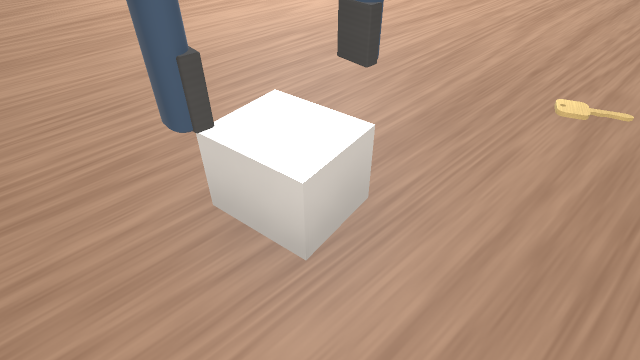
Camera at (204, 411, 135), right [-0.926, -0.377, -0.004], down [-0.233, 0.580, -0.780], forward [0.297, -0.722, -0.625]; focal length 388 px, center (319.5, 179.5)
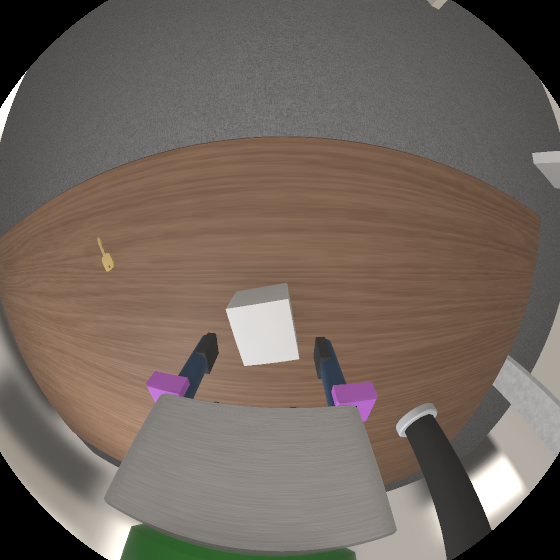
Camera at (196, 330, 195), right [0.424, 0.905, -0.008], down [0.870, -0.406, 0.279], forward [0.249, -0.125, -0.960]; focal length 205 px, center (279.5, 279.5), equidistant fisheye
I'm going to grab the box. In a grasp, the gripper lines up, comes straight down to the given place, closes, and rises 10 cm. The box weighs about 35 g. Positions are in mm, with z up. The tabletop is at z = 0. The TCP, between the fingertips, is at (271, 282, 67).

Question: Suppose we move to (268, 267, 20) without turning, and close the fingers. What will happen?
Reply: A finger hits the box on the way in.

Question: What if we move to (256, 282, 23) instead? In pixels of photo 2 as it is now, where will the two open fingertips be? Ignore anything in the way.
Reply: (222, 305) and (301, 307)

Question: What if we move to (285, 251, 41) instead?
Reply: (206, 349) and (284, 354)

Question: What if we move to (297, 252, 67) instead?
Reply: (206, 375) and (291, 381)
